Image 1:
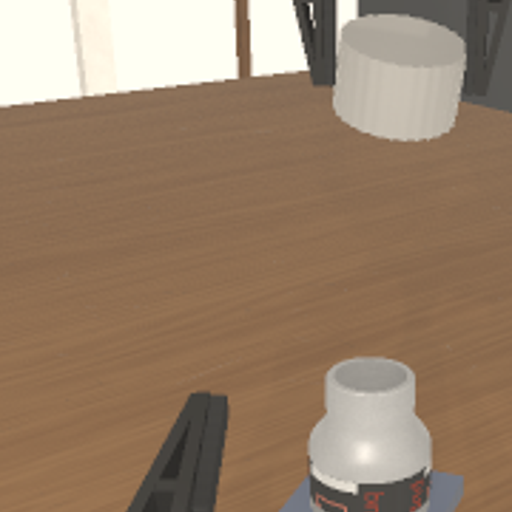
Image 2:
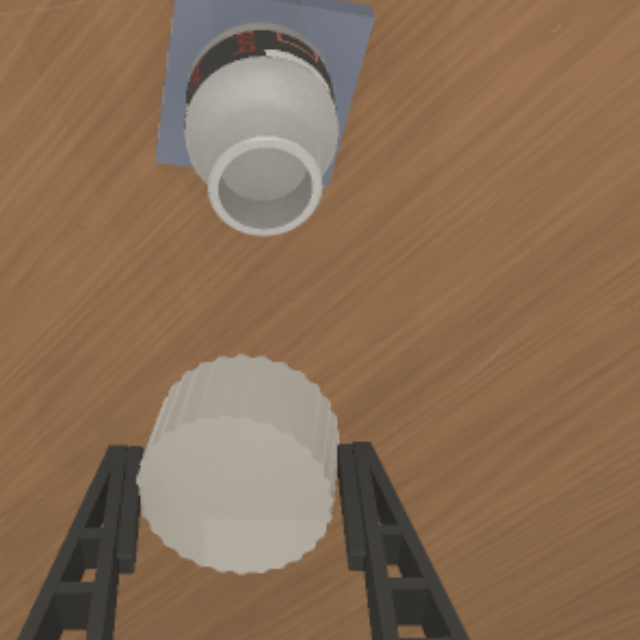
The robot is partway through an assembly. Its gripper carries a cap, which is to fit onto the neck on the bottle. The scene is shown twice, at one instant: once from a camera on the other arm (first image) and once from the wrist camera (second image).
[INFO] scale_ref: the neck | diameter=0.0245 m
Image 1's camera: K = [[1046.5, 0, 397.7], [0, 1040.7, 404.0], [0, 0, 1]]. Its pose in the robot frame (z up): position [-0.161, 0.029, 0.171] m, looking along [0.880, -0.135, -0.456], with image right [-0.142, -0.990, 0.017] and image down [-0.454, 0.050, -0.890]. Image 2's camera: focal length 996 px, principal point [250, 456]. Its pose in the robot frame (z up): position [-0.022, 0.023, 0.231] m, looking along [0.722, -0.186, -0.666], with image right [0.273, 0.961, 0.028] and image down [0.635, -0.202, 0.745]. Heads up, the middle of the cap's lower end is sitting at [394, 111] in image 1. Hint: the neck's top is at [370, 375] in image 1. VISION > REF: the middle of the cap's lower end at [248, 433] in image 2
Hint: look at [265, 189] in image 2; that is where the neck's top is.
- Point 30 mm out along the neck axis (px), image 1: [371, 271]
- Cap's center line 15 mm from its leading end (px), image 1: [402, 51]
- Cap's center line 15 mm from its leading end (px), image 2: [236, 488]
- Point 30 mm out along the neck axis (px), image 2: [271, 277]
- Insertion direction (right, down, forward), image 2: [-0.03, -0.75, 0.67]
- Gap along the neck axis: 72 mm
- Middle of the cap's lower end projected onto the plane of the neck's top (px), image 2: [239, 187]
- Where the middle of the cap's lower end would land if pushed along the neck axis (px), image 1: [390, 377]

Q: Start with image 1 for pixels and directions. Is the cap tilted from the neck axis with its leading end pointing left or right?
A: Left

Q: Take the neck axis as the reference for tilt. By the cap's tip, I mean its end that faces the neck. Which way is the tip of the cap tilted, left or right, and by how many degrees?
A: Left, 7 degrees

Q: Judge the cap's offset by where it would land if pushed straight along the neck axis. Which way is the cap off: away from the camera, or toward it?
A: toward

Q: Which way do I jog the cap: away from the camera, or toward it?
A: away

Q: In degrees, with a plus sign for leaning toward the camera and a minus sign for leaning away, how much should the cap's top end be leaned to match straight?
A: -14°

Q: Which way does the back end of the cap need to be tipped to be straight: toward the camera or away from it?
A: The back end needs to be tipped away from the camera.
